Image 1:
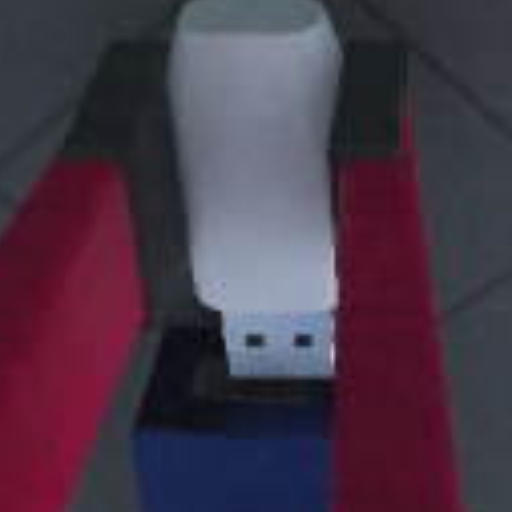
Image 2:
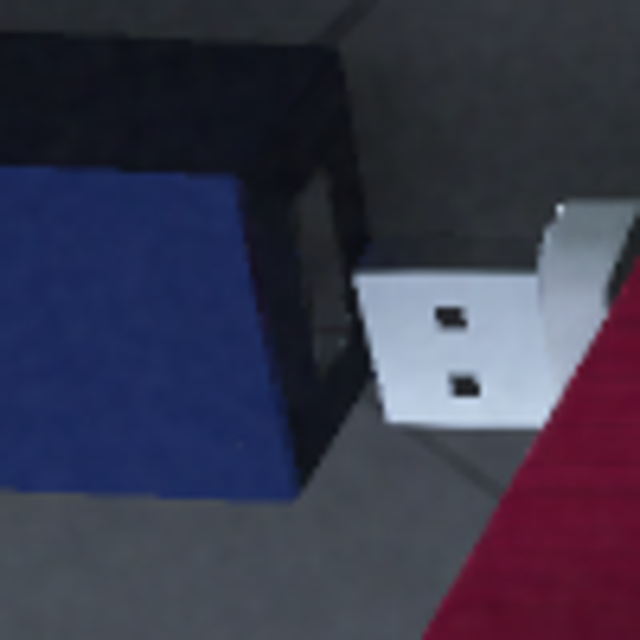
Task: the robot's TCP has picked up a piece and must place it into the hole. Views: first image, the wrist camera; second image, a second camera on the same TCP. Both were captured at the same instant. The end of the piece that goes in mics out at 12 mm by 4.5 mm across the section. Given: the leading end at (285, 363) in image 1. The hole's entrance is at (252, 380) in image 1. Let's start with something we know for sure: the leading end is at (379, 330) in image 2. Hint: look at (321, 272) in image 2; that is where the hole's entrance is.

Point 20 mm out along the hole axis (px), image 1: (244, 246)
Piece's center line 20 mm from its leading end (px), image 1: (272, 226)
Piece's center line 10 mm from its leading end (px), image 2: (535, 331)
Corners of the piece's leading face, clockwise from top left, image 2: (374, 232), (407, 383), (384, 426), (349, 273)
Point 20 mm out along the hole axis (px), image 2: (638, 287)
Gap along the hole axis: 3 mm
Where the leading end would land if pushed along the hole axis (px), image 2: (328, 327)
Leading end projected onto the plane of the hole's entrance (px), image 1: (286, 384)
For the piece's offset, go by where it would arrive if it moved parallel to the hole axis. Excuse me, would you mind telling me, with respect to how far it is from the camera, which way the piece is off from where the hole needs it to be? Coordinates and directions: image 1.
Too near the camera
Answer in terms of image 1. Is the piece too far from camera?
No
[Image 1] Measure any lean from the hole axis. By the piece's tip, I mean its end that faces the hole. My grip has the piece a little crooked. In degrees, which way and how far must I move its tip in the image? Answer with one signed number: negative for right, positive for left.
2°
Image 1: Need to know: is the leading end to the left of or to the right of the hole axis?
Right
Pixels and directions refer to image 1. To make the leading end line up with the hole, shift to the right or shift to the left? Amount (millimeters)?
4 mm left
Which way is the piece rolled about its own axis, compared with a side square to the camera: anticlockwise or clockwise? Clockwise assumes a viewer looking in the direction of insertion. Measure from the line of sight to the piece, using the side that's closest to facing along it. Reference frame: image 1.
Clockwise
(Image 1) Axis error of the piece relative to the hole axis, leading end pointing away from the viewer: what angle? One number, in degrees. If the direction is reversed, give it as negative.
-1
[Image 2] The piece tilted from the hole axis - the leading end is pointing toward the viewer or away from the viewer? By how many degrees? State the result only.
1° away
